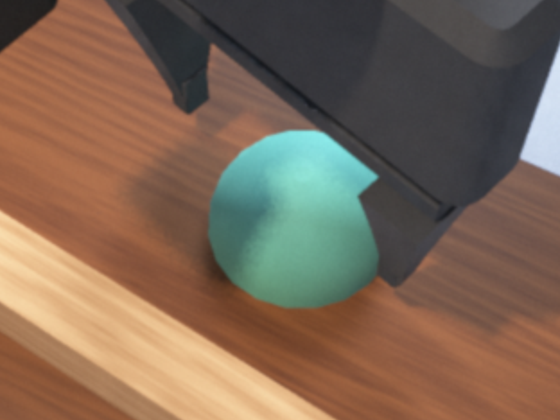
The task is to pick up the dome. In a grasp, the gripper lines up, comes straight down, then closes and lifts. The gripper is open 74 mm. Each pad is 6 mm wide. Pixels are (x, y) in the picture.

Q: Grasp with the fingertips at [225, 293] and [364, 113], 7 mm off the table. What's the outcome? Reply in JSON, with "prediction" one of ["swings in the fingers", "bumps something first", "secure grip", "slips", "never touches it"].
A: {"prediction": "secure grip"}
